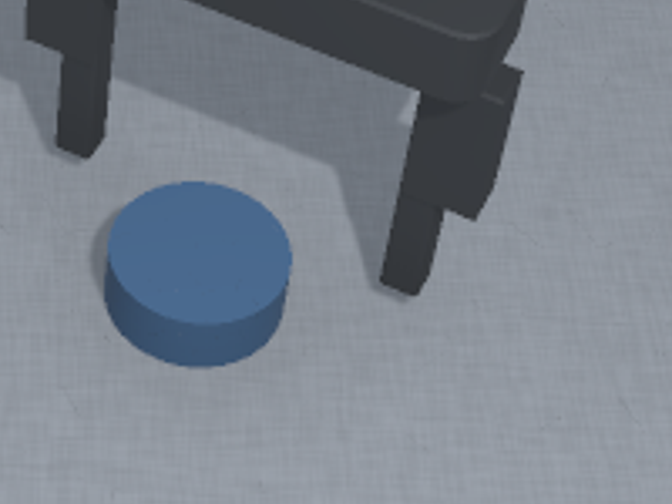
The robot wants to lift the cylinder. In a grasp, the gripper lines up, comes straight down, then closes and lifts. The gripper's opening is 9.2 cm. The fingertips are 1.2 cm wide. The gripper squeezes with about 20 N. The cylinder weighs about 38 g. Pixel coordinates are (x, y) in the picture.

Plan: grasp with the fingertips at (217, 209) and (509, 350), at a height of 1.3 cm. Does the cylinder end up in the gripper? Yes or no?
No
